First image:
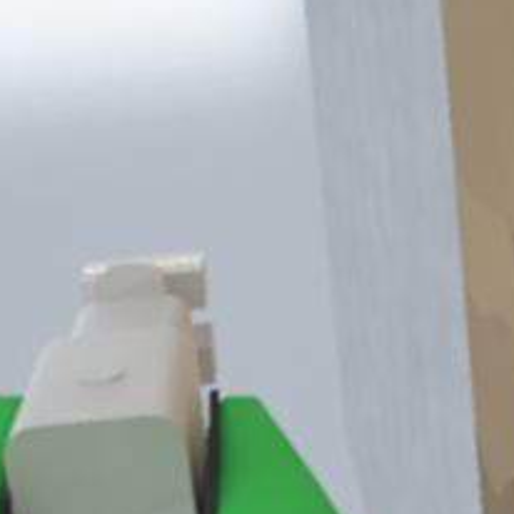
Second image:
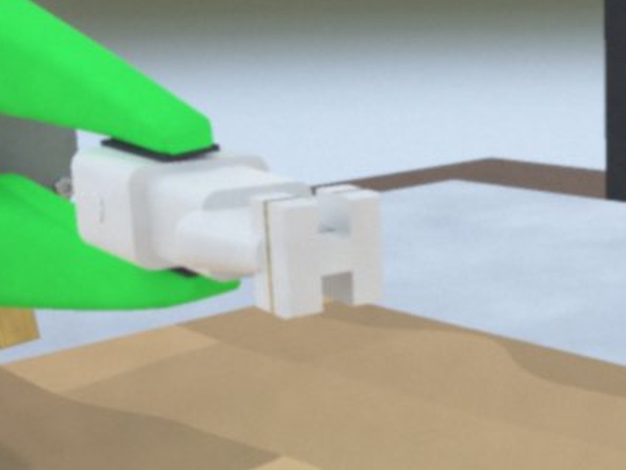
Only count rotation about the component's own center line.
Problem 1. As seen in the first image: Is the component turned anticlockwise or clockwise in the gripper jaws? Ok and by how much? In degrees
7° anticlockwise
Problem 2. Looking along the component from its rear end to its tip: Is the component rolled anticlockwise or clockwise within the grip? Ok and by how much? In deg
7° anticlockwise
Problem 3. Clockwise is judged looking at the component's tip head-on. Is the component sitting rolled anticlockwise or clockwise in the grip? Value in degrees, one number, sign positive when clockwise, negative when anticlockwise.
7
